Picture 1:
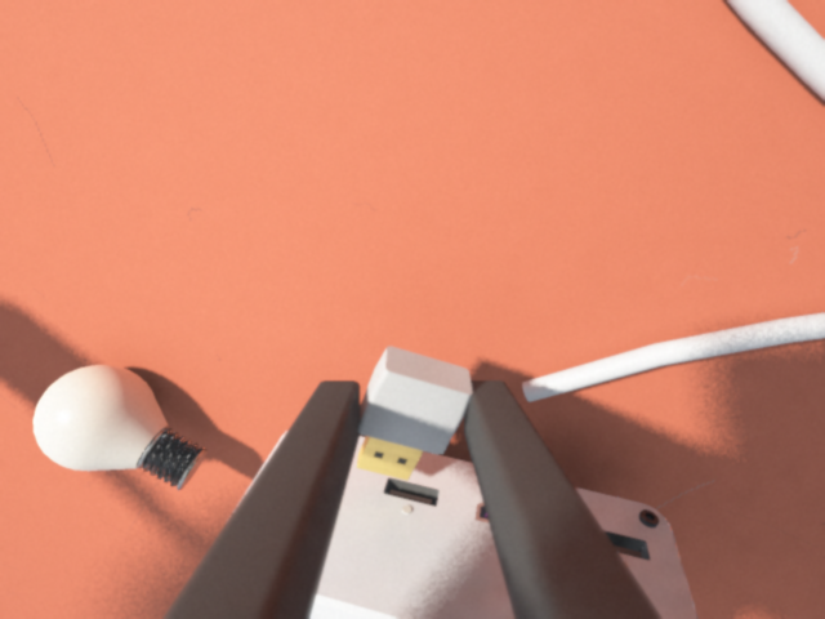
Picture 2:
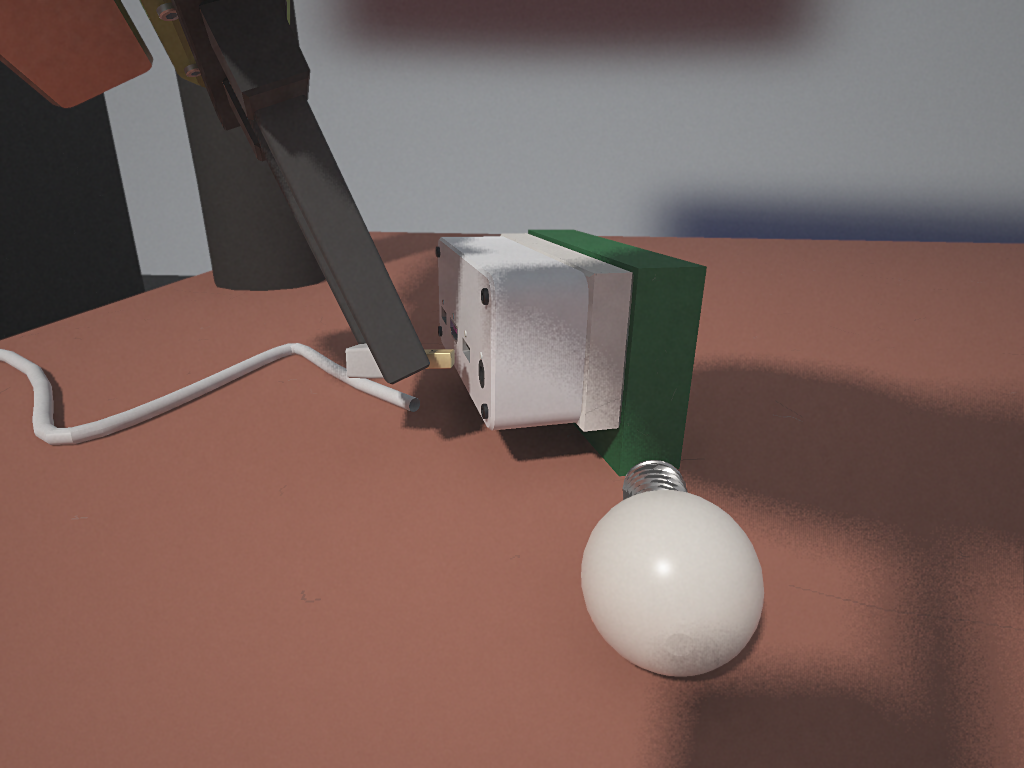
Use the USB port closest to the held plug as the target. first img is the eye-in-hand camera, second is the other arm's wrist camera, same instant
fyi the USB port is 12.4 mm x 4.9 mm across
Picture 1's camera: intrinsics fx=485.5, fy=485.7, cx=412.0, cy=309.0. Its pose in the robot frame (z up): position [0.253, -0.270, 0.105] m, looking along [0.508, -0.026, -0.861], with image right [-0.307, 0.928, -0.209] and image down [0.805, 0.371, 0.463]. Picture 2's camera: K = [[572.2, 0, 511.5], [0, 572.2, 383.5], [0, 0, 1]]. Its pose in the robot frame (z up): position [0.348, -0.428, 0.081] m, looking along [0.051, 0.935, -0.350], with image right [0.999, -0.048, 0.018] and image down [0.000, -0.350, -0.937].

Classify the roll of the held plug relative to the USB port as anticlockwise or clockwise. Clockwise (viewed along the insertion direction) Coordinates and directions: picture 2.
anticlockwise

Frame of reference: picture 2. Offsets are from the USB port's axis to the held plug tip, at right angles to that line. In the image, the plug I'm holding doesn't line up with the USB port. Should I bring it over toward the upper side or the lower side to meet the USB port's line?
upper

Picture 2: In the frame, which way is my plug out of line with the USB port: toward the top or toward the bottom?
bottom

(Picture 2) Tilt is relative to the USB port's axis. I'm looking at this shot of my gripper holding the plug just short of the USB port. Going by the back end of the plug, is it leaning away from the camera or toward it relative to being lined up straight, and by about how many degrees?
Away from the camera, 14°

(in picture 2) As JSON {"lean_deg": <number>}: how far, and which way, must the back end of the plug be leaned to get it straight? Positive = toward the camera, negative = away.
{"lean_deg": 14}

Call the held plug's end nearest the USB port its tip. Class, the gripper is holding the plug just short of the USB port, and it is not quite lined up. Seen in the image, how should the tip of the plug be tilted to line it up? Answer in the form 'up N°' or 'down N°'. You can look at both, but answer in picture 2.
up 3°

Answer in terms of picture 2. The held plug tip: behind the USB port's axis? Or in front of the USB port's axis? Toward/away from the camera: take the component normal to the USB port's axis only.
in front

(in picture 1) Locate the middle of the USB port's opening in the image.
(411, 491)

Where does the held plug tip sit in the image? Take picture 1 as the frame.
(382, 467)

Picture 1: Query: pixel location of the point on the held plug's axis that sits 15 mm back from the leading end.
(405, 420)

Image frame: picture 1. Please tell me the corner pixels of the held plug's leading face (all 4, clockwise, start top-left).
(358, 452), (408, 465), (408, 481), (356, 468)

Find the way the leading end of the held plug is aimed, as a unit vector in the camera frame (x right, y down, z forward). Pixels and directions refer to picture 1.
[-0.34, 0.81, 0.48]

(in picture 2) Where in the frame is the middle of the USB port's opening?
(466, 349)

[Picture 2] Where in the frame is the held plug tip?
(452, 358)

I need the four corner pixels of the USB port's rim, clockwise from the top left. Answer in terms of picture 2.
(462, 336), (469, 348), (470, 363), (462, 351)

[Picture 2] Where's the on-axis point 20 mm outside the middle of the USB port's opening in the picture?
(400, 353)

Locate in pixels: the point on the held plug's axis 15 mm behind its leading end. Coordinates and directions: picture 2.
(402, 359)

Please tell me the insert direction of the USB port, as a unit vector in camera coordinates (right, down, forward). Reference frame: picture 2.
[0.97, -0.07, 0.25]

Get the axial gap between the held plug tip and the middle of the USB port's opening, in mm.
5

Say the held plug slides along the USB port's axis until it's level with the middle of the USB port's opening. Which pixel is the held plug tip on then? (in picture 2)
(470, 357)

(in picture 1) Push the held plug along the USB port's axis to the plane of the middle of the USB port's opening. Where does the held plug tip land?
(381, 483)
